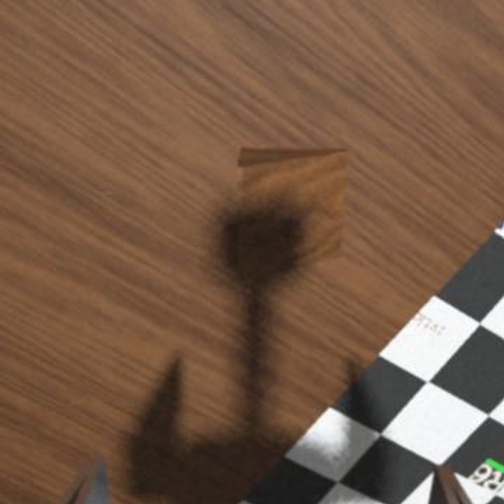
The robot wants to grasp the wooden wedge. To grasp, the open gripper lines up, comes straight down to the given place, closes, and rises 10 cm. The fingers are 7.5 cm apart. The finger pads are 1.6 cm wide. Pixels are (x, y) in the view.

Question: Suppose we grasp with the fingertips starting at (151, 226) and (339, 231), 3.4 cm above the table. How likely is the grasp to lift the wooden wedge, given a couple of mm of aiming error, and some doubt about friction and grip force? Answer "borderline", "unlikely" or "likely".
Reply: unlikely
